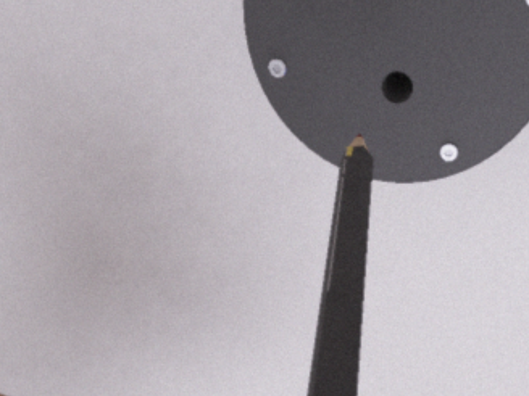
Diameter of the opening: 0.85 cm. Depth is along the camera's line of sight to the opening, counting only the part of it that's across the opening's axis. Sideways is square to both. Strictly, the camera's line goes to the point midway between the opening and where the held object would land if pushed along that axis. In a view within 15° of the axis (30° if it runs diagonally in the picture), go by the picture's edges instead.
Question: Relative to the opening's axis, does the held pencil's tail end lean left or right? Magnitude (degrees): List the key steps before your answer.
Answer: Leading end at (359, 135)
50 mm back along its center line: (346, 254)
If it were straight, that would be at (302, 250)
The difference has a component of 41.7 px right
At about 5.37 px/mm, that's 41.7 / 5.37 = 7.8 mm
Its tail end leans asin(7.8 / 50) = 9° that way, so its leading end points left
Final answer: right, 9 degrees

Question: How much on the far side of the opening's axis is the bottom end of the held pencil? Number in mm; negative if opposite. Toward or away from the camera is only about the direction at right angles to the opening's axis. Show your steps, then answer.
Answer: Leading end at (359, 135), opening at (397, 87)
Gap along the axis ≈ 29.1 mm
Pushed straight in, it lands at (382, 88)
Its miss has a component of 7.9 px away from the camera
Scale that way ≈ 3.76 px/mm
Offset = 7.9 / 3.76 = 2.1 mm
Final answer: 2.1

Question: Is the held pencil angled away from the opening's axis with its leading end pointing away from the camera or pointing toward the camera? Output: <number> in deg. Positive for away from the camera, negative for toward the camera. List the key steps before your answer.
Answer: Leading end at (359, 135)
50 mm back along its center line: (346, 254)
If it were straight, that would be at (302, 250)
The difference has a component of 13.7 px toward the camera
At about 4.37 px/mm, that's 13.7 / 4.37 = 3.1 mm
Its tail end leans asin(3.1 / 50) = 4° that way, so its leading end points away from the camera
Final answer: 4
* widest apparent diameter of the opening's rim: 32 px
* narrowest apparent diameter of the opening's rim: 31 px
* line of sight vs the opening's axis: 22 degrees
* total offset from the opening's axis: 4.0 mm
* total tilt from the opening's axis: 10 degrees
